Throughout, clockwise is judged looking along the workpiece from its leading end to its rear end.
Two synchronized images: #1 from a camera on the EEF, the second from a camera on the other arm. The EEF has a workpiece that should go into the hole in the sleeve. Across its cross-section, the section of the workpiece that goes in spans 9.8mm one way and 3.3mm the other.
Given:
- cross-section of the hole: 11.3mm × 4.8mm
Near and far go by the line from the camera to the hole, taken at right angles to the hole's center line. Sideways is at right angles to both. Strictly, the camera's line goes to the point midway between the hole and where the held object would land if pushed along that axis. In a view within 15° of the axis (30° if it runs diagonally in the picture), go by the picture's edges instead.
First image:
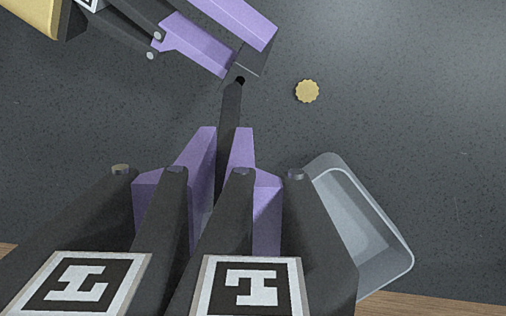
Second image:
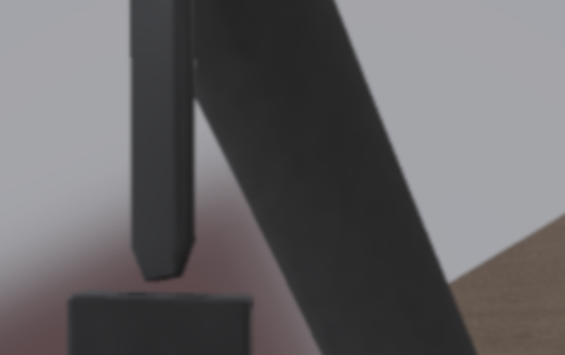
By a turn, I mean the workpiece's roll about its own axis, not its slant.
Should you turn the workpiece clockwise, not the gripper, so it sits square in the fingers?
no
